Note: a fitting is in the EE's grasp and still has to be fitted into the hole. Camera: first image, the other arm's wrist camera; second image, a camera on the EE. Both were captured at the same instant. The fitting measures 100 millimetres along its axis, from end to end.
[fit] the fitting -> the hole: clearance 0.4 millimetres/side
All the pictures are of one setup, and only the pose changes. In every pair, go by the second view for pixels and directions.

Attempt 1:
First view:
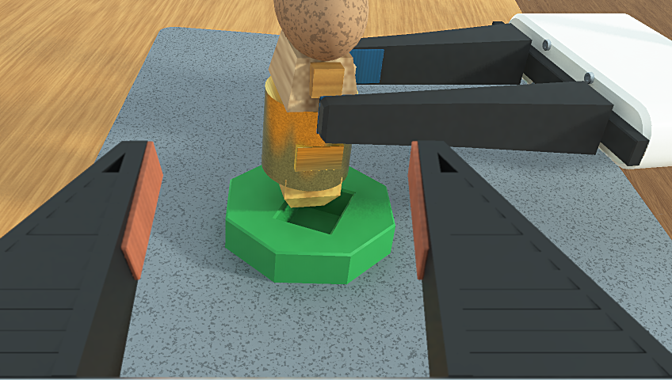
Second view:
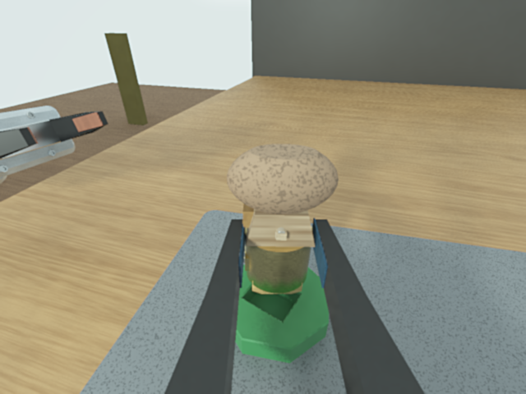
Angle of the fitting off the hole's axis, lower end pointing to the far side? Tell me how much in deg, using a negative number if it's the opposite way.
1
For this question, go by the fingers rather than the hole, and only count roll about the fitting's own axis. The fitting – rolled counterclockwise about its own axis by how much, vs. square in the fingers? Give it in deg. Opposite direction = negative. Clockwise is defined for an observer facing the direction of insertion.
0
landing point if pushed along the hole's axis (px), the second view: (275, 288)
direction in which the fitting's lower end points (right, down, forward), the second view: [-0.02, 0.84, 0.55]

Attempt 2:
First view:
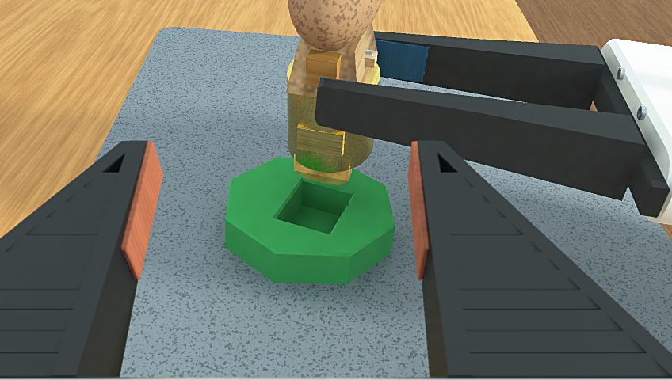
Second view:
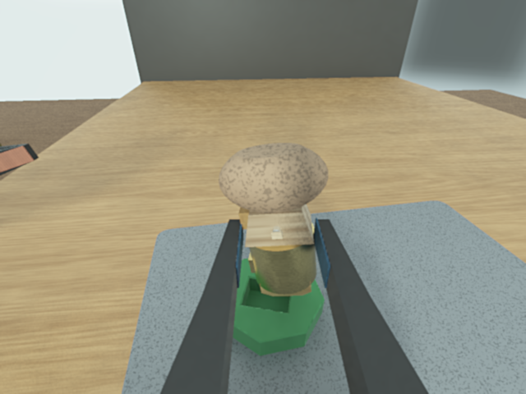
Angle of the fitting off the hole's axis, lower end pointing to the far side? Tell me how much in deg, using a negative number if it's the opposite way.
-1
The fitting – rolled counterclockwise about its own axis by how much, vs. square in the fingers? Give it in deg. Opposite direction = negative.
-5
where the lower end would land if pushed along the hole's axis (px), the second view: (287, 297)
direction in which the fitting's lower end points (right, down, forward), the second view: [0.14, 0.85, 0.50]

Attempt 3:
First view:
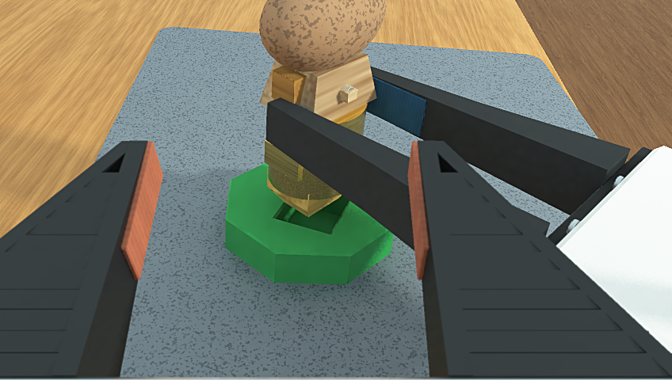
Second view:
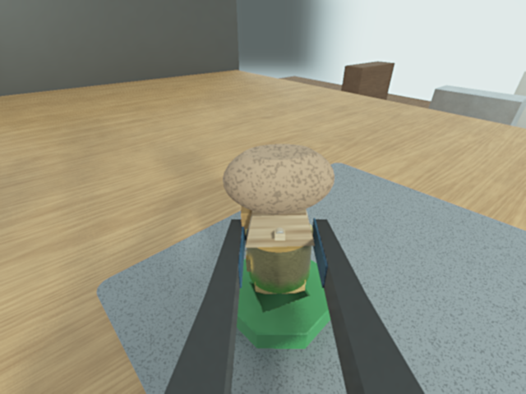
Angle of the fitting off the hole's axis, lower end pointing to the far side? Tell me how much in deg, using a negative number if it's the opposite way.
1
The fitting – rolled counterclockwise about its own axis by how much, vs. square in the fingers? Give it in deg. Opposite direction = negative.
0
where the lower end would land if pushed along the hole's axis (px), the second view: (279, 285)
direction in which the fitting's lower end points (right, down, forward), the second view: [0.04, 0.83, 0.55]

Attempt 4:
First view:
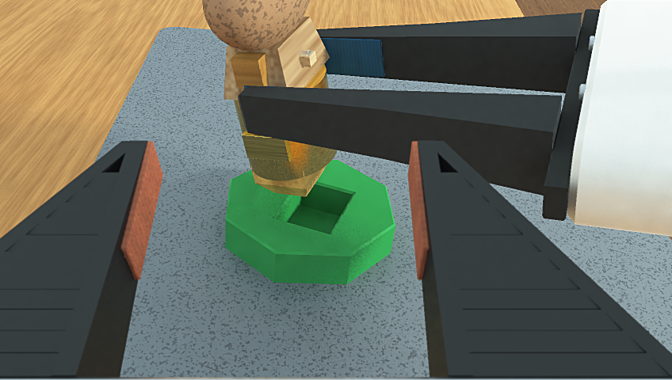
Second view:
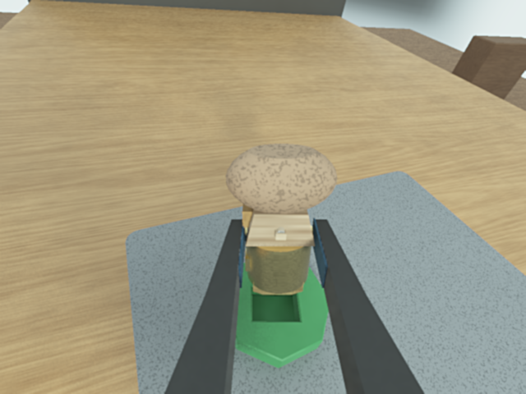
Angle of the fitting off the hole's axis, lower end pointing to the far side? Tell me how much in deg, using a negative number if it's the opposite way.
-9
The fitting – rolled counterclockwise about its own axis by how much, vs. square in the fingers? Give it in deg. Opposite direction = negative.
0
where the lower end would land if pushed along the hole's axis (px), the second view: (274, 291)
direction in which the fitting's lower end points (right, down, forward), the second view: [0.00, 0.84, 0.54]

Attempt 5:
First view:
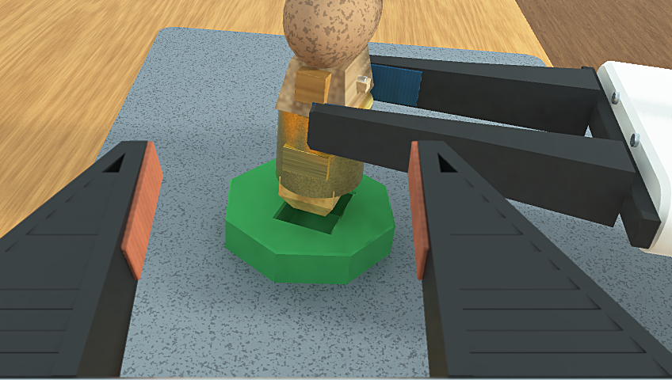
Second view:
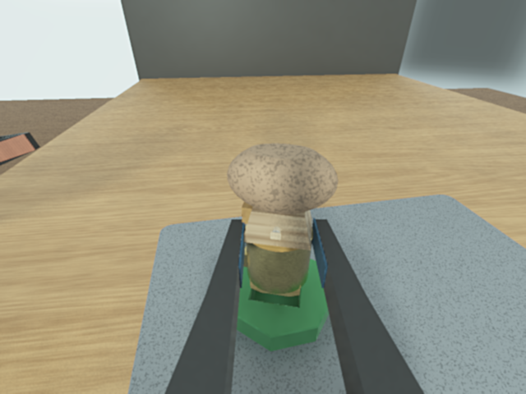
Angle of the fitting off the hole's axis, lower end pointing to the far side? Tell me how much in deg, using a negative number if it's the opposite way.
0
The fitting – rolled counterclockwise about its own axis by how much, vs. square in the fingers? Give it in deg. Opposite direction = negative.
-10
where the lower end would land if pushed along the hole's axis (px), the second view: (276, 288)
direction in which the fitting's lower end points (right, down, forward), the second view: [0.00, 0.84, 0.54]
